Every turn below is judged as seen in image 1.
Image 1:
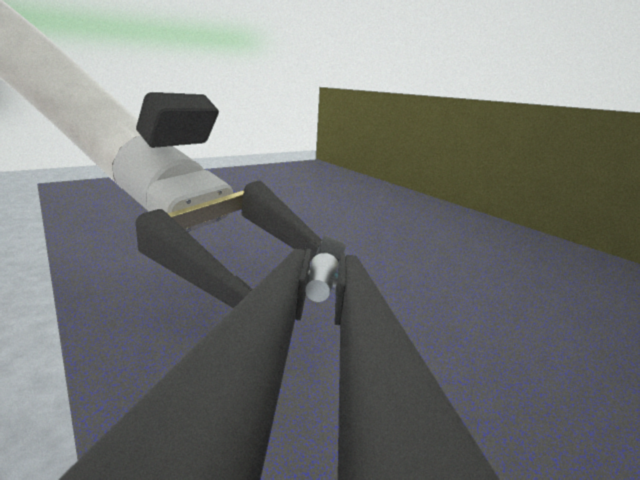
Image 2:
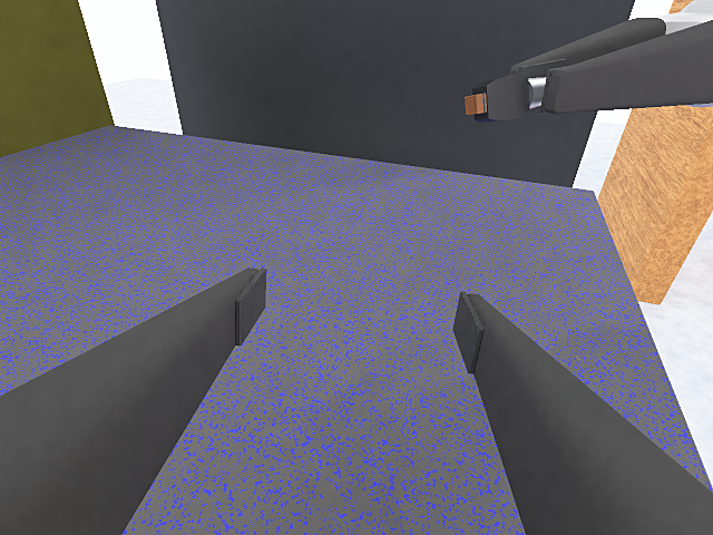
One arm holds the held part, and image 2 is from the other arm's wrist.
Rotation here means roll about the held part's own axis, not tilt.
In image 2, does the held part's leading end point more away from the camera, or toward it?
Toward

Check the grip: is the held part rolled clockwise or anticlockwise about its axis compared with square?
Clockwise
